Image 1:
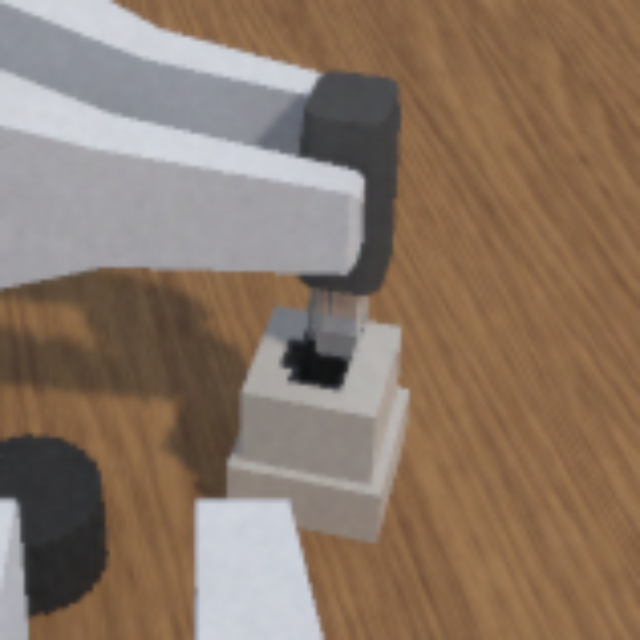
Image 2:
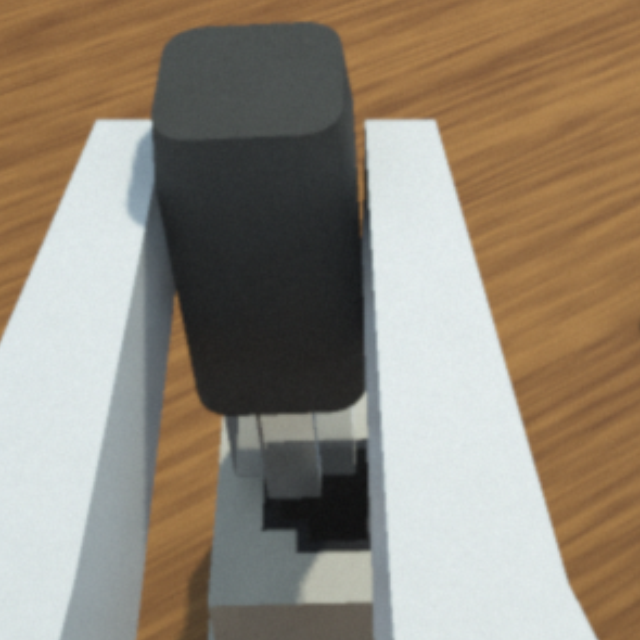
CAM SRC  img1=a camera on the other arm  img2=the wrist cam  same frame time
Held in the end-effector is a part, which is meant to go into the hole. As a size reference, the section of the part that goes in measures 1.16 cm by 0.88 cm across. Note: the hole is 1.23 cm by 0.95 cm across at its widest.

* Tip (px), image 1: (342,335)
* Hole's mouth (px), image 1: (323,359)
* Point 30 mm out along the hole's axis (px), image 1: (329,218)
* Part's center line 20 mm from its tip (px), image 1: (346,242)
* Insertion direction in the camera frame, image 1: [0.03, 0.78, 0.62]
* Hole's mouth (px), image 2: (336,482)
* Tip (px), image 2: (296,445)
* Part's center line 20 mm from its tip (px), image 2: (279,314)
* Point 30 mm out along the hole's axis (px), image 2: (321,276)
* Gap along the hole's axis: 2.6 mm
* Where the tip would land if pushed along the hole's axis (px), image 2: (297,460)
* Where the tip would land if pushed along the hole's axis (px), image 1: (342,347)

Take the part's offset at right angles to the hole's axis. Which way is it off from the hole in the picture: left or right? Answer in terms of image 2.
Left

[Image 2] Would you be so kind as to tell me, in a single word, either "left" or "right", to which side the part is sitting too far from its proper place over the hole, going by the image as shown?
left

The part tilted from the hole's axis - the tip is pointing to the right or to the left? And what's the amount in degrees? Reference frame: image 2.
1 degree right

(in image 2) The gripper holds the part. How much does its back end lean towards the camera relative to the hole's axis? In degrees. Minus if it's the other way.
1

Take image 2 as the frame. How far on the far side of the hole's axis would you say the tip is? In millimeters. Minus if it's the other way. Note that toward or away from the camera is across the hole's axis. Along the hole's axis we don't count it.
2.8

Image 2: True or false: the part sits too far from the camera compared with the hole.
True
